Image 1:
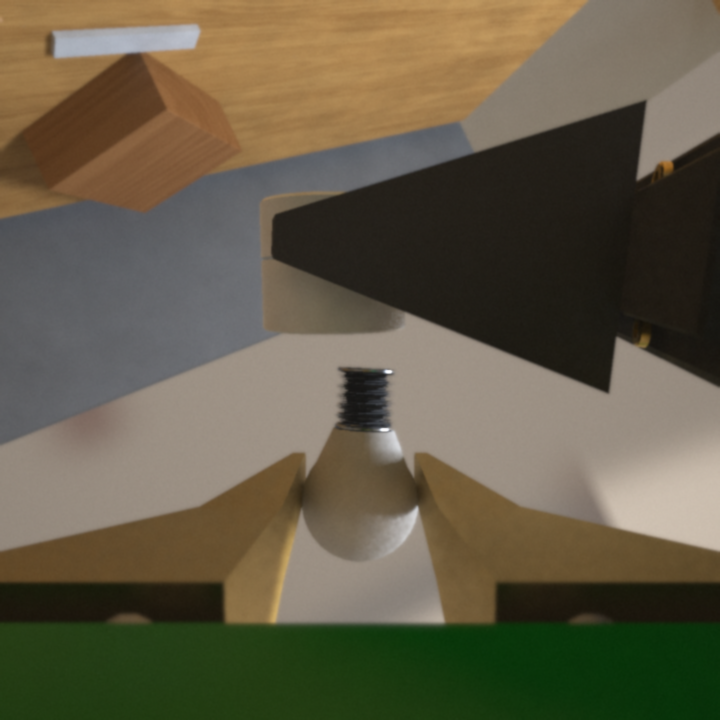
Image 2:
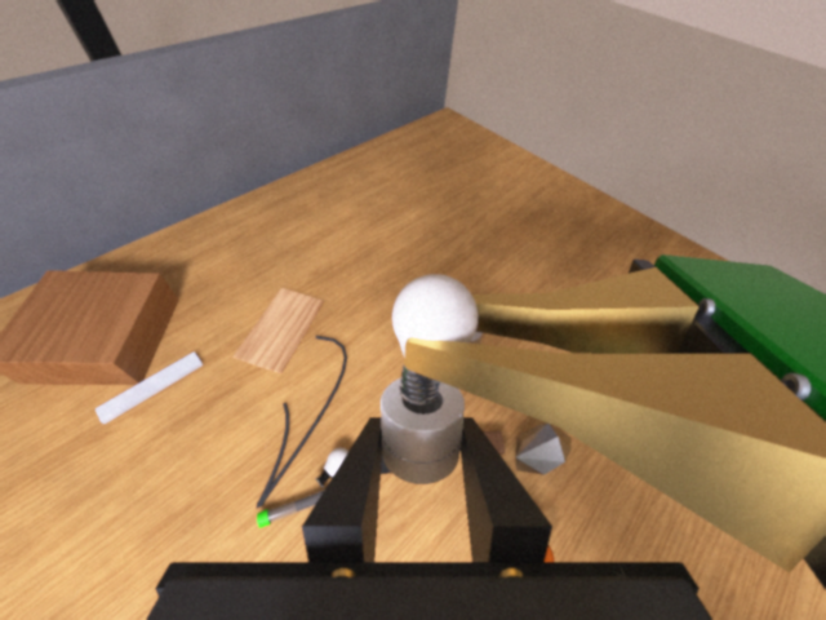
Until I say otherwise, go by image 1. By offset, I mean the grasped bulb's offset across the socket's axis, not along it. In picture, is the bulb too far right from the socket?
Yes
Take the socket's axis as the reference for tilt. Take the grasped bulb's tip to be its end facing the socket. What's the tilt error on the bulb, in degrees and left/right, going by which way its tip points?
3° right
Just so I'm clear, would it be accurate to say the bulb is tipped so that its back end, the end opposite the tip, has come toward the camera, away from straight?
Yes
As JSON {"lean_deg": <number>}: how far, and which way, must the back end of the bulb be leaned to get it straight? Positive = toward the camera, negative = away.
{"lean_deg": -9}
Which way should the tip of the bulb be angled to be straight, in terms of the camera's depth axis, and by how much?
Toward the camera, 9°
